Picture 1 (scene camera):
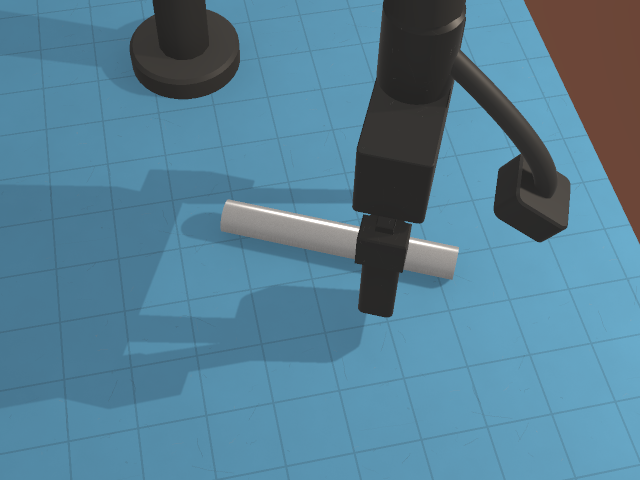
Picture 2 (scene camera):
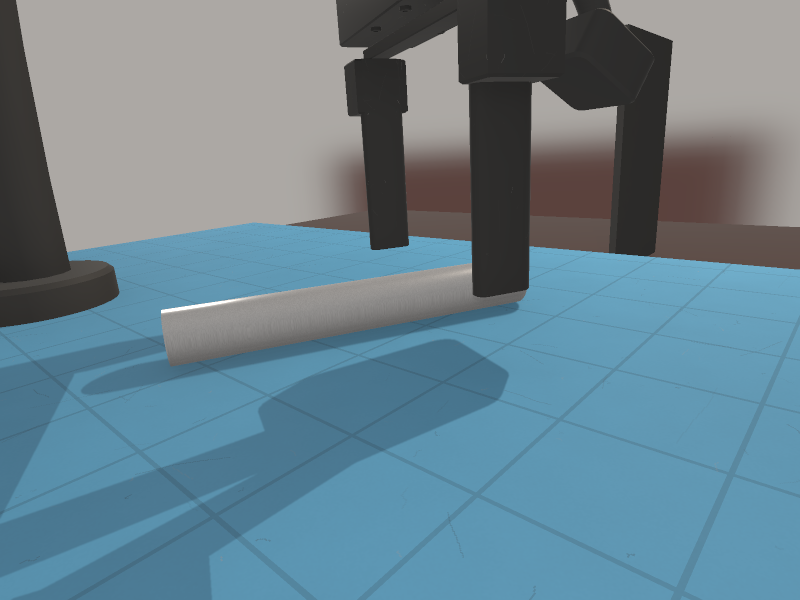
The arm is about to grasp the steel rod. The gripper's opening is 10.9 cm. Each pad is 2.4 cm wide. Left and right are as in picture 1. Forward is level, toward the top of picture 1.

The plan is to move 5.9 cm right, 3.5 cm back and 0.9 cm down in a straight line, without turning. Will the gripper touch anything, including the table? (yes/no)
no
